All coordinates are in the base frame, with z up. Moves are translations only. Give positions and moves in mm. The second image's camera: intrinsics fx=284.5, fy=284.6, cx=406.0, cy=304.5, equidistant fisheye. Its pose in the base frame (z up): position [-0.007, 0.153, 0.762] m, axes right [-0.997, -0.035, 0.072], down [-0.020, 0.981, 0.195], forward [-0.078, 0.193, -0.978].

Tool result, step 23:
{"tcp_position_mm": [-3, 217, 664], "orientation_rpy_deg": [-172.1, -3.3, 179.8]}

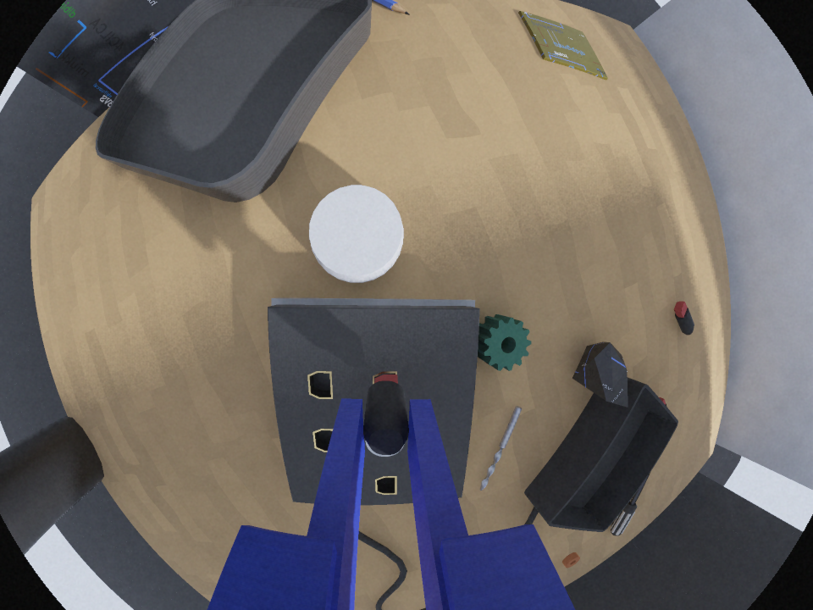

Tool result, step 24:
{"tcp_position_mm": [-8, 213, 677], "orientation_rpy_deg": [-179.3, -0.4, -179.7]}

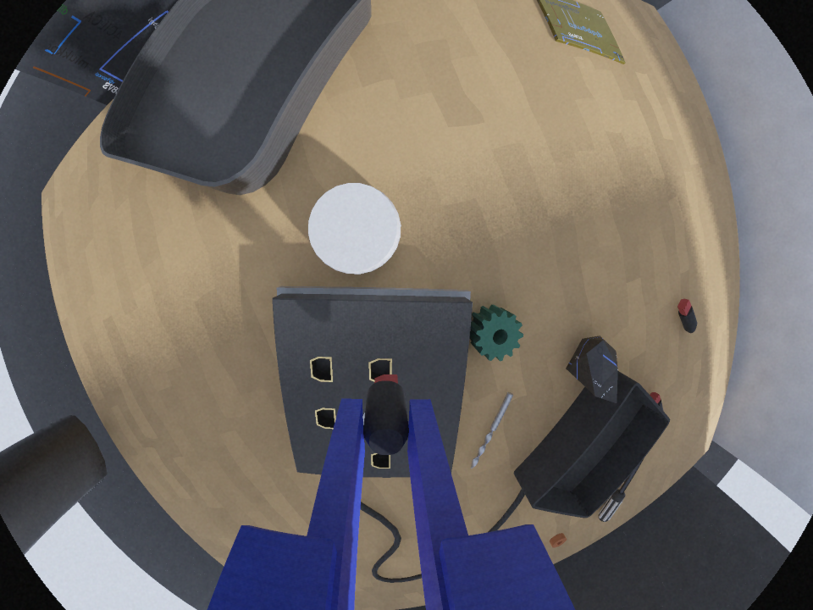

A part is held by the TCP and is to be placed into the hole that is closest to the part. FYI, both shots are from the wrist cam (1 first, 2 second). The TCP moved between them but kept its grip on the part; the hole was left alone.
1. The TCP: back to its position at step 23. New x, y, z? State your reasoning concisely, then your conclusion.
Now at [-8, 213, 677]
Move by [5, 4, -13]
x: -8 + 5 = -3
y: 213 + 4 = 217
z: 677 - 13 = 664
Answer: [-3, 217, 664]
